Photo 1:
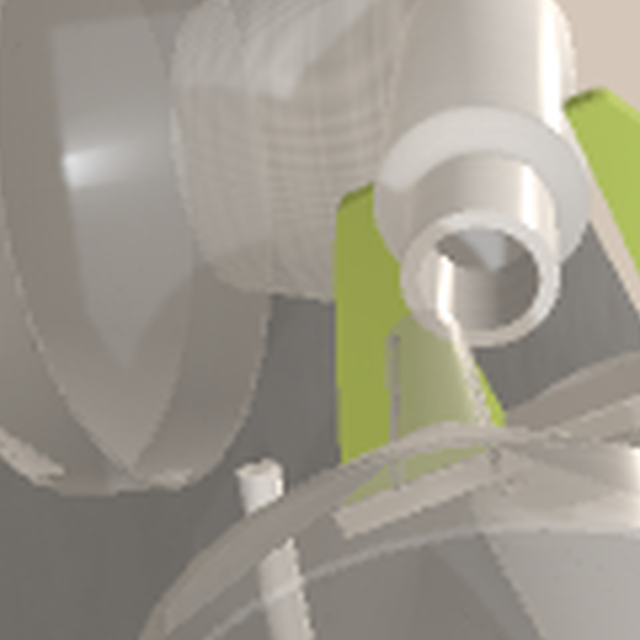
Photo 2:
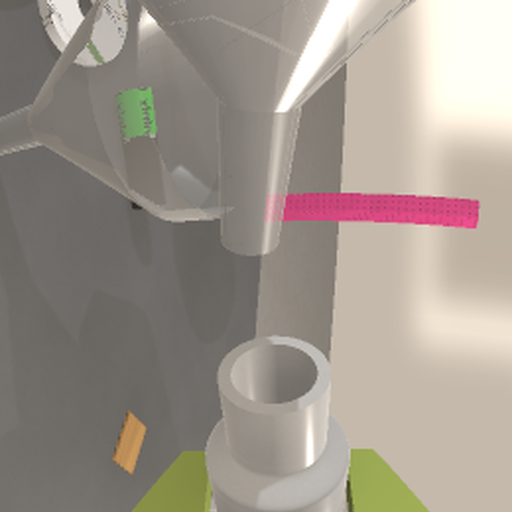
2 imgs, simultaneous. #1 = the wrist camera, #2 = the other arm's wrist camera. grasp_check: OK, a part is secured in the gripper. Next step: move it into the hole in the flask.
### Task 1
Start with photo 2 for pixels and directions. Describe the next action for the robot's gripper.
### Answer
Tilt the part's tail end 6° left and 3° away from the camera, pivoting on its tip. Shift the part 3.0 mm right and 7.4 mm toward the camera. Then push it straight in.
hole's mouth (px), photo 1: [479, 280]
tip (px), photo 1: [426, 343]
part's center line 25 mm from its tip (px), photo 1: [446, 466]
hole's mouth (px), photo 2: [274, 372]
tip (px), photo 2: [249, 240]
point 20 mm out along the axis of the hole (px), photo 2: [270, 285]
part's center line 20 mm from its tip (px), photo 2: [257, 132]
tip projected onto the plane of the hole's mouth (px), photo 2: [257, 348]
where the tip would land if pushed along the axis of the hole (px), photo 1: [434, 247]
